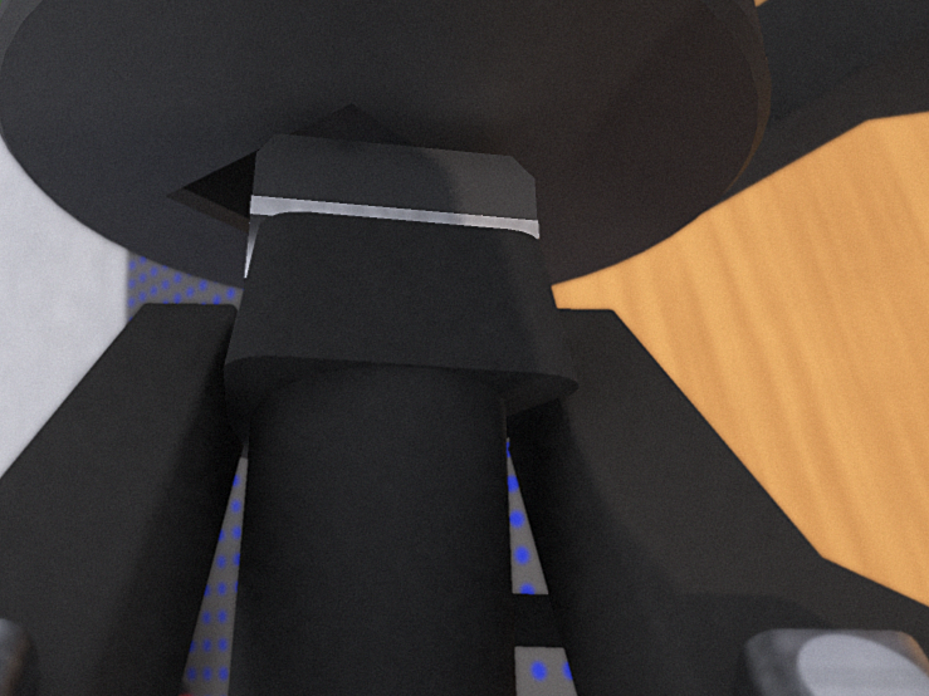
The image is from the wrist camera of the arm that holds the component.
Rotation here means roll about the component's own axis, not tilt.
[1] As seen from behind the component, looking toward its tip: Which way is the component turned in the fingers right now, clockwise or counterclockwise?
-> clockwise
